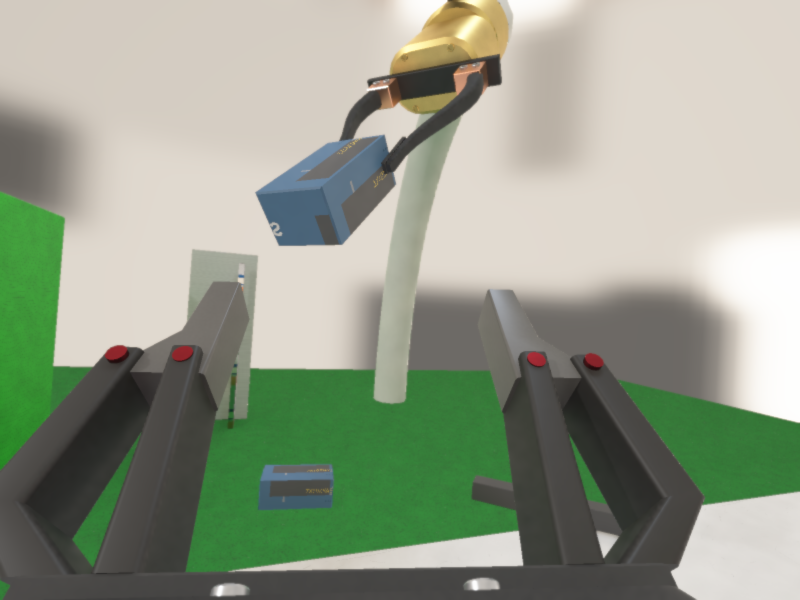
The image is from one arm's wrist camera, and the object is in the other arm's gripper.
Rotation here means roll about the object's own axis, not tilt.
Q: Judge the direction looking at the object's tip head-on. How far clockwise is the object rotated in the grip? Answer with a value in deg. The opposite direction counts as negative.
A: -1

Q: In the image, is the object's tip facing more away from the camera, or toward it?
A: toward
